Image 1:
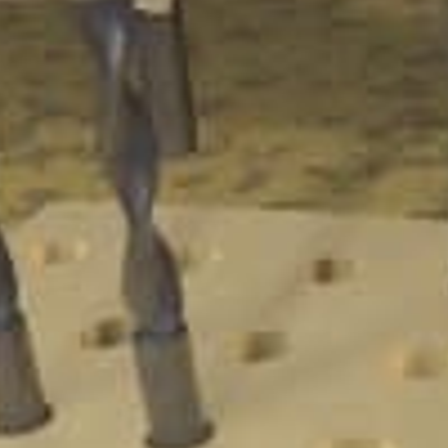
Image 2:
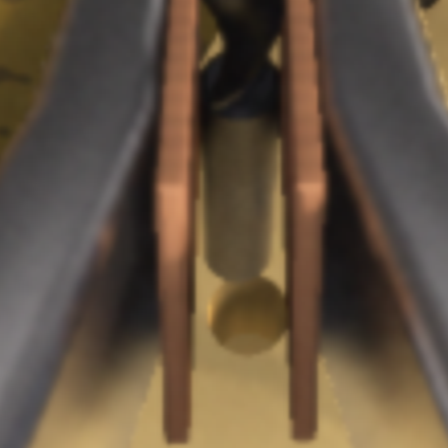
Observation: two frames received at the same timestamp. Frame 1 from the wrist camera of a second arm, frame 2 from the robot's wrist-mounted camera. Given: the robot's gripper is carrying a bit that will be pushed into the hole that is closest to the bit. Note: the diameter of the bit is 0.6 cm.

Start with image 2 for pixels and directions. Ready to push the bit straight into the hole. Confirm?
No. Swing the bit's tail end 2 degrees toward the camera, pivoting on its leading end. Move the bit 1 mm right. Then push it straight in.
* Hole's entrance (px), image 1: (188, 259)
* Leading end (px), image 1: (174, 155)
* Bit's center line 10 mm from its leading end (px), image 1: (164, 78)
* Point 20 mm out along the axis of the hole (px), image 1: (163, 111)
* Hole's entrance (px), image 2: (248, 313)
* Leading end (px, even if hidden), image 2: (237, 251)
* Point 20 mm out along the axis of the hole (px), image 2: (249, 224)
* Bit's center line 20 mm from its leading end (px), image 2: (239, 136)
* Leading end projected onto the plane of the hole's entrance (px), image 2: (237, 310)
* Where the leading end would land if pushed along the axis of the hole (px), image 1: (190, 256)

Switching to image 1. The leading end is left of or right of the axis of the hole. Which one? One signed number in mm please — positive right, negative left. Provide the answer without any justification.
0

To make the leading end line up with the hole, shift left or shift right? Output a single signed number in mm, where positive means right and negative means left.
0

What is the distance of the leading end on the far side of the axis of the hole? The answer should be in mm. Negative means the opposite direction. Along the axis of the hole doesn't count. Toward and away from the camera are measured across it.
1
